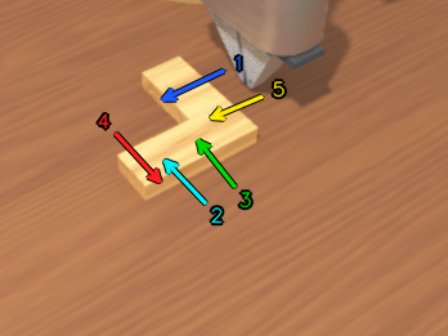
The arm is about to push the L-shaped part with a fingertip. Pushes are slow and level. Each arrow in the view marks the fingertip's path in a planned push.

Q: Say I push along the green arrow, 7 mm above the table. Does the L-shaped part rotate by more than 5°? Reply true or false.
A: false
